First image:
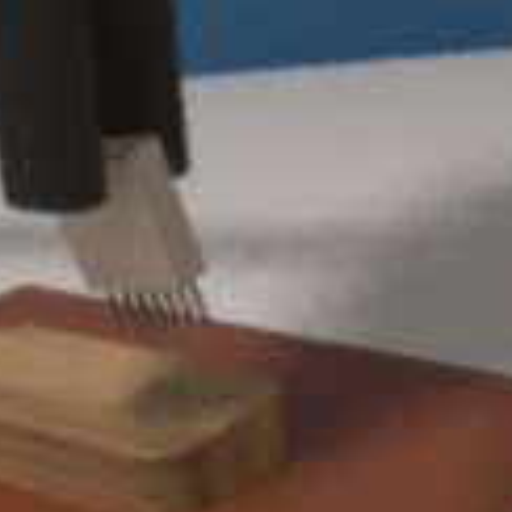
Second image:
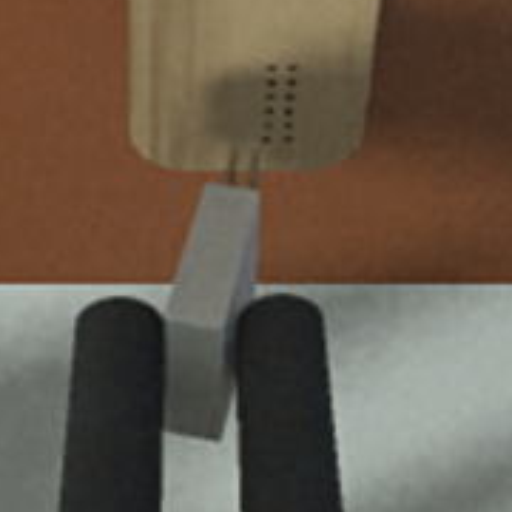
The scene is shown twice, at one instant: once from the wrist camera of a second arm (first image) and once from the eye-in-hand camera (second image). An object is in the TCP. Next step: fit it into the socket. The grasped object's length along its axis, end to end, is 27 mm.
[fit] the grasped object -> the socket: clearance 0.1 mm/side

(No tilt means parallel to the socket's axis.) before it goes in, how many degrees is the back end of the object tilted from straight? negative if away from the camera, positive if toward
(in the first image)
+5°

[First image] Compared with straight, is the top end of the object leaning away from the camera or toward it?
Toward

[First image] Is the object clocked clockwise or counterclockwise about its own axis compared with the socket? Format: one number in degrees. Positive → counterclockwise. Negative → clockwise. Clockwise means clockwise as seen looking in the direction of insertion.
1

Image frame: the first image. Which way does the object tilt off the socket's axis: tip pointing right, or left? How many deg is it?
Right, 15°

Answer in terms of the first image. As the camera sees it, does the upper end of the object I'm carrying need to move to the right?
Yes

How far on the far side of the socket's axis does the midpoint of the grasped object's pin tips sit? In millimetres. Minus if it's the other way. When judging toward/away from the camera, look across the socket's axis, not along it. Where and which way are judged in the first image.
-5.4

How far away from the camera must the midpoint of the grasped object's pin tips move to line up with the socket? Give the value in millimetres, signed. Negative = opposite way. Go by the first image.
5.4
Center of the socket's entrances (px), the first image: (183, 392)
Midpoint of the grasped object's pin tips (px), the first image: (168, 330)
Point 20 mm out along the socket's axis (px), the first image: (169, 259)
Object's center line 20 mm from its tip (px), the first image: (113, 198)
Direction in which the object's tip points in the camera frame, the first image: [0.27, 0.82, 0.51]
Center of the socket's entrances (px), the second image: (279, 105)
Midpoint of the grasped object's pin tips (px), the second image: (244, 194)
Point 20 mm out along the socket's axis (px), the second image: (290, 239)
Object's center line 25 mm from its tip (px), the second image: (196, 366)
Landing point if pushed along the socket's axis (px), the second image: (241, 119)
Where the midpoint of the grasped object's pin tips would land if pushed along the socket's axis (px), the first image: (176, 407)
